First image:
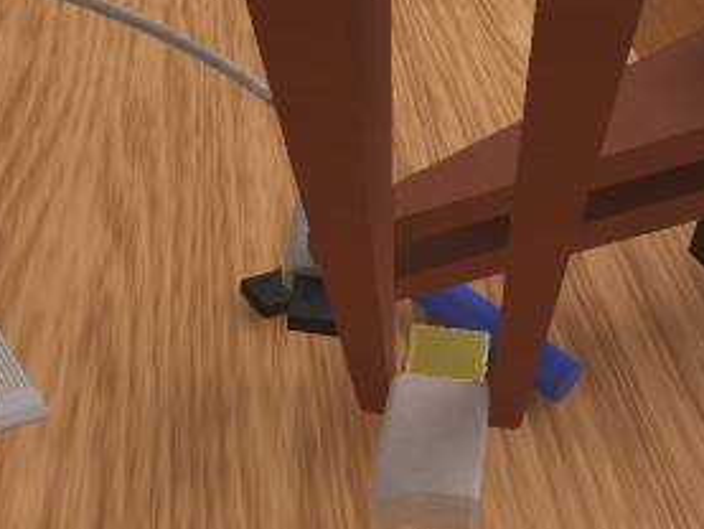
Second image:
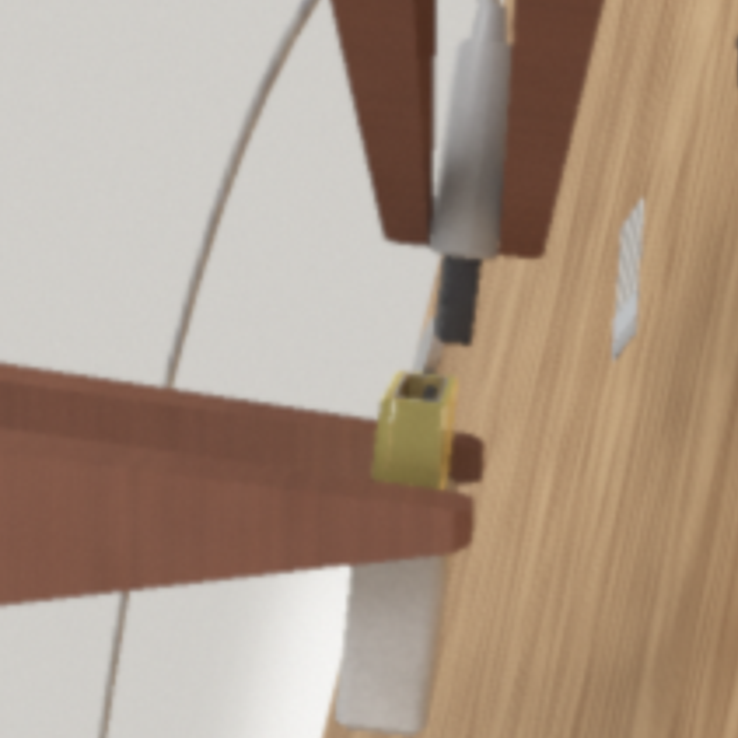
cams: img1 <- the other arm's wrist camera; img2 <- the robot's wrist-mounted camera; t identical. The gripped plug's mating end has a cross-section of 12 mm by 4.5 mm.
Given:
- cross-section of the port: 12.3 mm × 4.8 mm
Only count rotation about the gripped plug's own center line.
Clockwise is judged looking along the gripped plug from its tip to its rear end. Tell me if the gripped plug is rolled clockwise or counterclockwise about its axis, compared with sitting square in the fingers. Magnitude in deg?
9° clockwise
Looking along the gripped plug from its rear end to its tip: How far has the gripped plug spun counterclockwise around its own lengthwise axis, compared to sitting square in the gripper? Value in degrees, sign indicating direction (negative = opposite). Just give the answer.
9
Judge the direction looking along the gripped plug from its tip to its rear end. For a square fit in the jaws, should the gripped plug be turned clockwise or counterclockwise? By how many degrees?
9° counterclockwise
